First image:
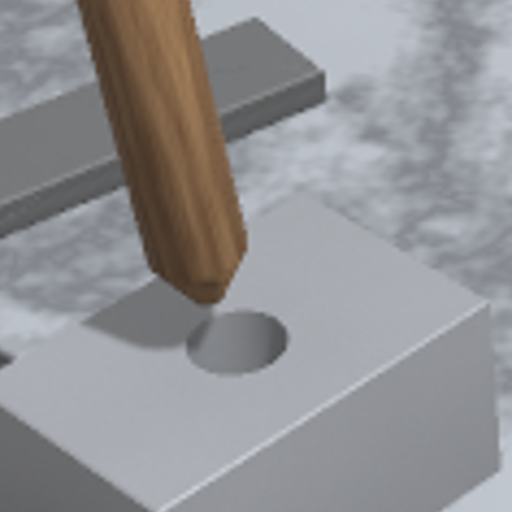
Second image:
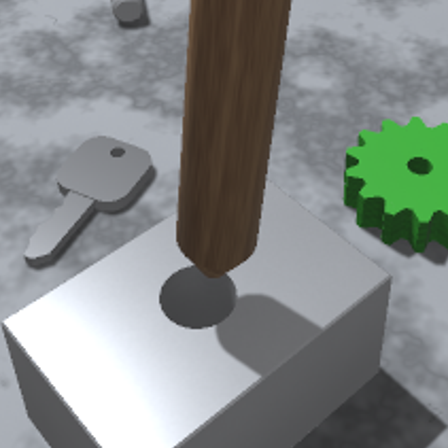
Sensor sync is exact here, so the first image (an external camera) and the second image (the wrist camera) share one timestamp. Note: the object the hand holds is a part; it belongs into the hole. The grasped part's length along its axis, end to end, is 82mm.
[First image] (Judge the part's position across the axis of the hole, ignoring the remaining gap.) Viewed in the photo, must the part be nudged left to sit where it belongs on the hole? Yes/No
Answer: No
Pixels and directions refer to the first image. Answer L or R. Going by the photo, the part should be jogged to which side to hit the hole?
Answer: R
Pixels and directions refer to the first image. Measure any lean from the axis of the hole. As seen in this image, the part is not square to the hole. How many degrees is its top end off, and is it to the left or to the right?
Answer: 5.7 degrees, to the left
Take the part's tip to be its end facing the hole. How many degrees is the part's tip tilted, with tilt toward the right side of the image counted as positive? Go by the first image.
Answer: 5.7°
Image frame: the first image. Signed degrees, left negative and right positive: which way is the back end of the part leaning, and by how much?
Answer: -5.7°
